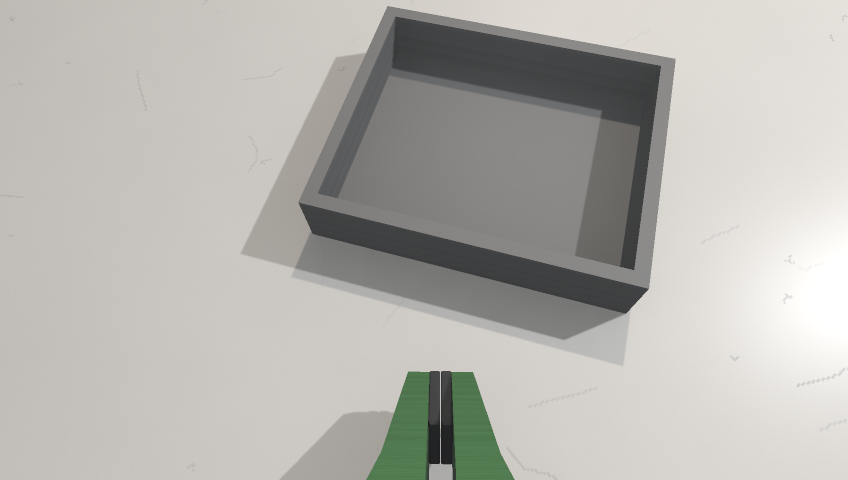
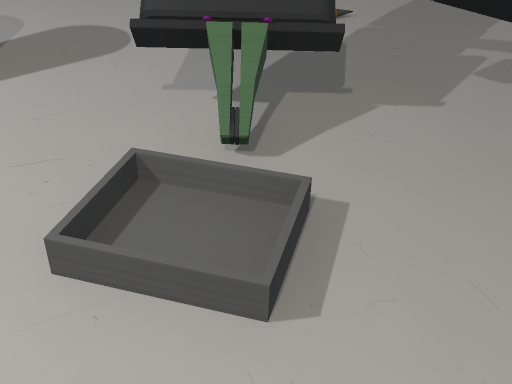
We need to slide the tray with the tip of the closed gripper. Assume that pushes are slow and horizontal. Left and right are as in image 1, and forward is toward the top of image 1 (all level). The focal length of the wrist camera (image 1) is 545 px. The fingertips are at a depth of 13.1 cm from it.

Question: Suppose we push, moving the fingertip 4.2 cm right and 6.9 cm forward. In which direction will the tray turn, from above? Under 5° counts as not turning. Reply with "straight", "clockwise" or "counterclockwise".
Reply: counterclockwise

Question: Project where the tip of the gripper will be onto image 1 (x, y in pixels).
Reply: [578, 149]

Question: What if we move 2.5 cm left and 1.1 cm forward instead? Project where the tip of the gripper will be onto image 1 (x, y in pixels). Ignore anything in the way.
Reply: [341, 346]

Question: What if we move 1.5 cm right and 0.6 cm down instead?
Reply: [500, 394]

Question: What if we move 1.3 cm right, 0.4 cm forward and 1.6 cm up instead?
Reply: [502, 354]
